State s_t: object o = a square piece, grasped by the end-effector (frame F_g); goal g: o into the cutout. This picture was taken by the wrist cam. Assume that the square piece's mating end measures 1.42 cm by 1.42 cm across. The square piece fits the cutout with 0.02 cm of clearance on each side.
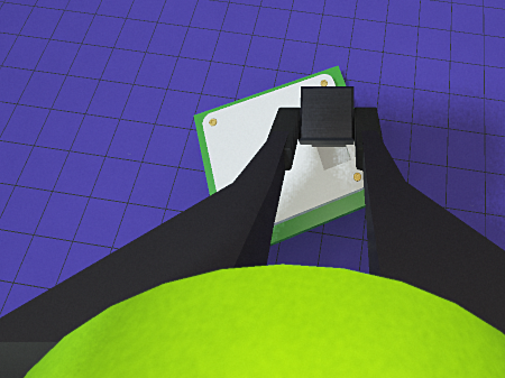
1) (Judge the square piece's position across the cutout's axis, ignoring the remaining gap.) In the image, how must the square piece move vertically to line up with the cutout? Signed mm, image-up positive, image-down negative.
-1.3 mm
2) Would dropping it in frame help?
Yes
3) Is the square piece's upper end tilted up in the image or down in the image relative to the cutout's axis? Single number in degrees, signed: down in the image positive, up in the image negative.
0
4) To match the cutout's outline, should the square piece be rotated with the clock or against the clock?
against
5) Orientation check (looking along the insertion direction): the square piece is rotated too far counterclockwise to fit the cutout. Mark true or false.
False
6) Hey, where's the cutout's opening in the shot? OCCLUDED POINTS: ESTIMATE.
(333, 151)
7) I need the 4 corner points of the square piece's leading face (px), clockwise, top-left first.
(313, 113), (346, 113), (346, 147), (311, 147)
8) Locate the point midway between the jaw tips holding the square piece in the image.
(327, 115)
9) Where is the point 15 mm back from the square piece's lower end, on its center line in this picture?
(328, 121)
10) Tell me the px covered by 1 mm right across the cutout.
2.0
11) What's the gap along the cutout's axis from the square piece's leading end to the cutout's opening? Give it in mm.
Unclear from nearly end-on: probably 38 to 62 mm. A side view would help.
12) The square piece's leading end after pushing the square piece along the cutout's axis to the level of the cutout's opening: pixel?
(331, 148)
